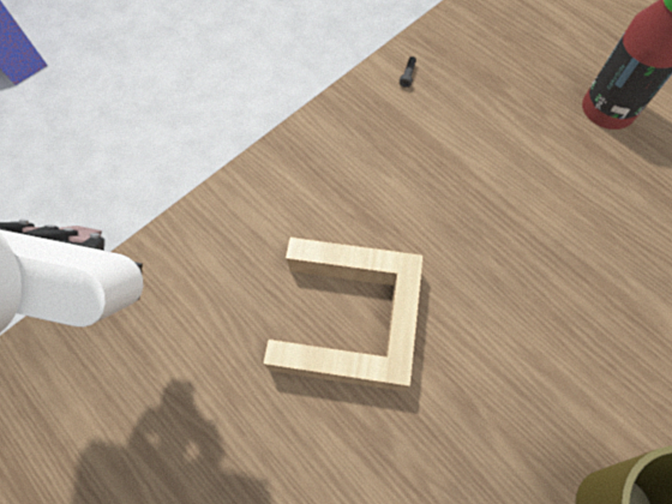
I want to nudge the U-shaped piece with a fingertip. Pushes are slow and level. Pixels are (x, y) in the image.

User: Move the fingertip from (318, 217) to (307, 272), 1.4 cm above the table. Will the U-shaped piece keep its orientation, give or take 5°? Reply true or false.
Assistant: false
